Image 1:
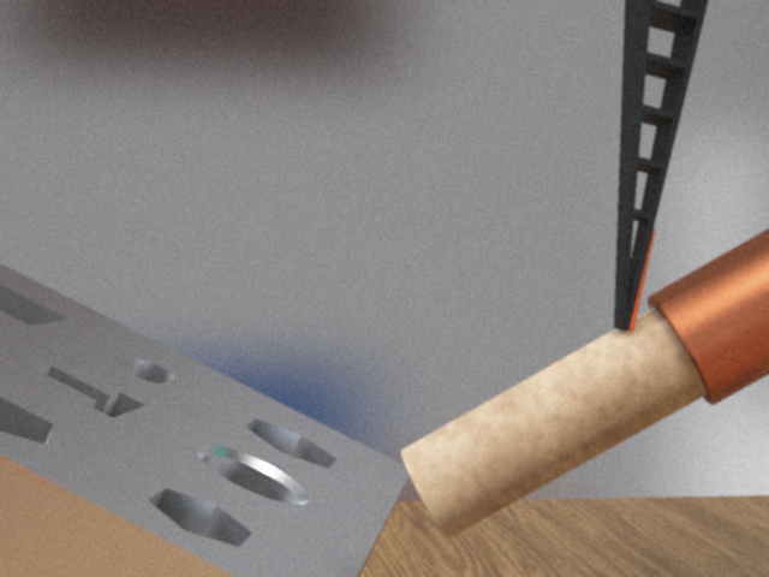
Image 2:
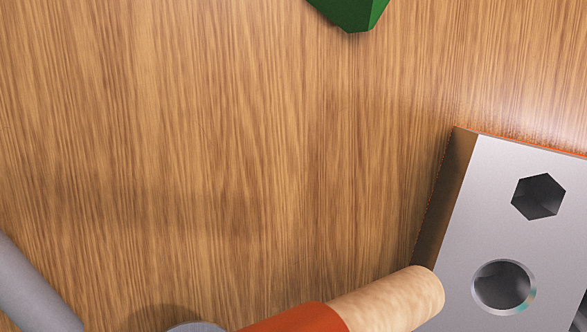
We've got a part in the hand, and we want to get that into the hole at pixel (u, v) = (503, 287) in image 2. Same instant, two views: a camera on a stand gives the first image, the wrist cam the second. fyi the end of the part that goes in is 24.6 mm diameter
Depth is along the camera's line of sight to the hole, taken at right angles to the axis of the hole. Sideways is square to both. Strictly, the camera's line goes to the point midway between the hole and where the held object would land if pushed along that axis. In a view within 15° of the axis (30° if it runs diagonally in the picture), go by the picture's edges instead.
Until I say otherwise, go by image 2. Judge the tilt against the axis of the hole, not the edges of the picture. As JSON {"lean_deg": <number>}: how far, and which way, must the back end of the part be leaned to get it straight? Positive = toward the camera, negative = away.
{"lean_deg": -22}
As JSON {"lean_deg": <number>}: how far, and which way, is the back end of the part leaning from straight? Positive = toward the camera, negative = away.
{"lean_deg": 22}
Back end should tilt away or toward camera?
away
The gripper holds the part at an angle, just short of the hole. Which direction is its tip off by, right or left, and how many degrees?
Right, 28 degrees
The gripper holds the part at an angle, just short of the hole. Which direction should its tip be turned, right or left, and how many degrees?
Left, 28 degrees
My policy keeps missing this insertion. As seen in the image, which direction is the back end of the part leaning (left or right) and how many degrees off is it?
Left, 28 degrees
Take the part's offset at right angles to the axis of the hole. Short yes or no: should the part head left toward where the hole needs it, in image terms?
No
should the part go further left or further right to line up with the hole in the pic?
further right
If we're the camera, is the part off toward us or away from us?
toward us
